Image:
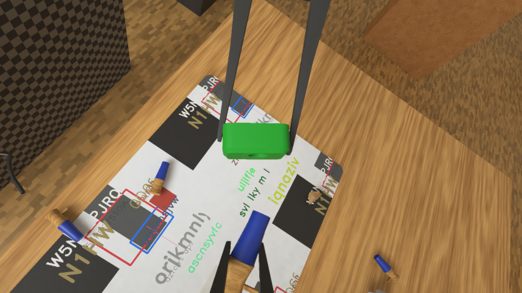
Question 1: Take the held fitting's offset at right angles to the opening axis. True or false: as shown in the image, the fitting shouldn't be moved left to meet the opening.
False
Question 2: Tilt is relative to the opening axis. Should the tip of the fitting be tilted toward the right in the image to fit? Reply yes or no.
no
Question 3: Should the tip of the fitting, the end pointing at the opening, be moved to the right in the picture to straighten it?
No
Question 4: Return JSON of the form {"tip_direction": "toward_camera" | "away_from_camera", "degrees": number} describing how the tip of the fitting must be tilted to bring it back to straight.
{"tip_direction": "toward_camera", "degrees": 5}
